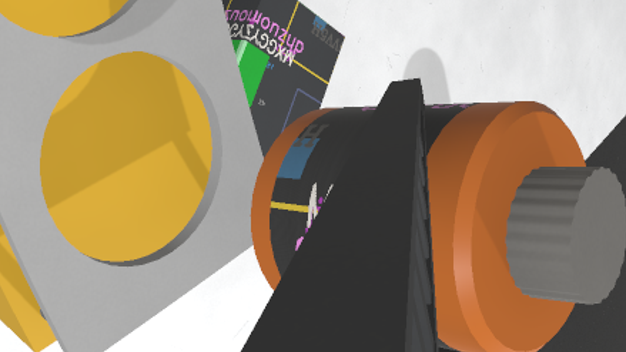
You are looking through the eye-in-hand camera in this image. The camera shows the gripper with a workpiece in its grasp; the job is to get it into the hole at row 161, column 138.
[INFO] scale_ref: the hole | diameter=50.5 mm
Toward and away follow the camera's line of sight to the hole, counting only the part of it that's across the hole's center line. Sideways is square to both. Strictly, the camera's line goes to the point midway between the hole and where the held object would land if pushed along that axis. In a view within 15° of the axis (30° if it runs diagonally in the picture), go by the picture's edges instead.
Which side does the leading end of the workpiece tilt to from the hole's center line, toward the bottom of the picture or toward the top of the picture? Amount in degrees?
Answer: 5 degrees down
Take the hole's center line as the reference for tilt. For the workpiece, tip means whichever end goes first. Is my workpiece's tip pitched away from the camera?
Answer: Yes.
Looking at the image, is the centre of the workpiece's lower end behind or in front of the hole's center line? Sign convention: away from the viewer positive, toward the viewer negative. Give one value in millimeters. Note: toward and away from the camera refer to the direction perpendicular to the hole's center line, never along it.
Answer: 32
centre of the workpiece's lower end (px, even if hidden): (328, 211)
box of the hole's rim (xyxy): [39, 51, 222, 265]
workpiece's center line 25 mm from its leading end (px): (413, 221)
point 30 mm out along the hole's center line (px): (216, 185)
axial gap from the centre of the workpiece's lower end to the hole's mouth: 33 mm
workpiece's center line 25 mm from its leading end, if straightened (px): (417, 233)
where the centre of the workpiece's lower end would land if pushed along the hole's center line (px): (237, 186)
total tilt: 7 degrees
